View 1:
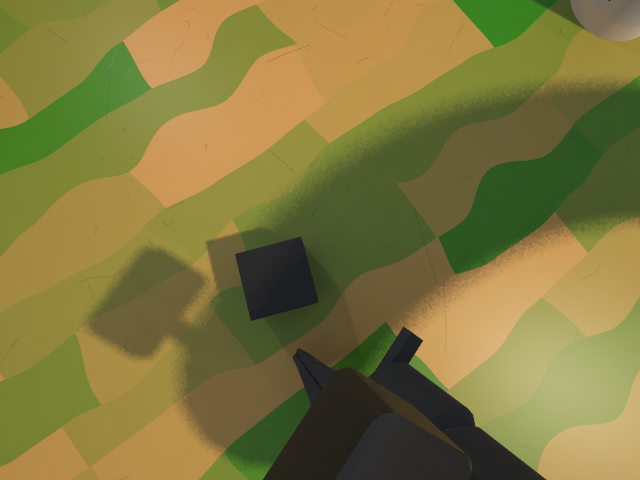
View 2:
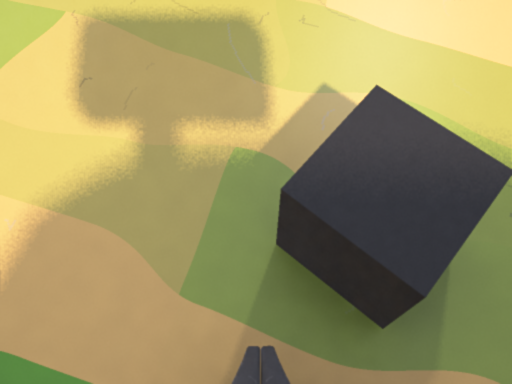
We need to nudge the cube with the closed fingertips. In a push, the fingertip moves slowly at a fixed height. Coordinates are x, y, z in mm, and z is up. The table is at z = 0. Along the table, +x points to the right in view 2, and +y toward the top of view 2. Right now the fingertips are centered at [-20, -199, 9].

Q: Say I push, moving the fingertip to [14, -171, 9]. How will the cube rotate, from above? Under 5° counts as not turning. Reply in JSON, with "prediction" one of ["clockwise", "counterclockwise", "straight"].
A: {"prediction": "counterclockwise"}
